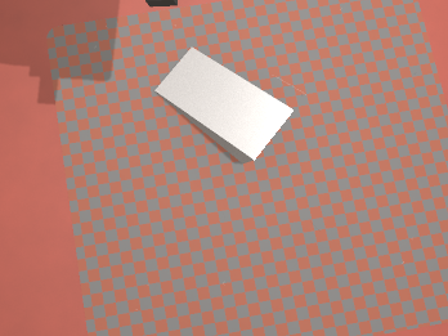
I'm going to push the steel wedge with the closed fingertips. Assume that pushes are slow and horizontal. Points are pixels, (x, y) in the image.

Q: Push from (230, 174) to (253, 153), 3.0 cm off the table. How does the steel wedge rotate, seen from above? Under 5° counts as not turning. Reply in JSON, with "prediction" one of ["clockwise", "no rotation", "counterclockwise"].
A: {"prediction": "counterclockwise"}
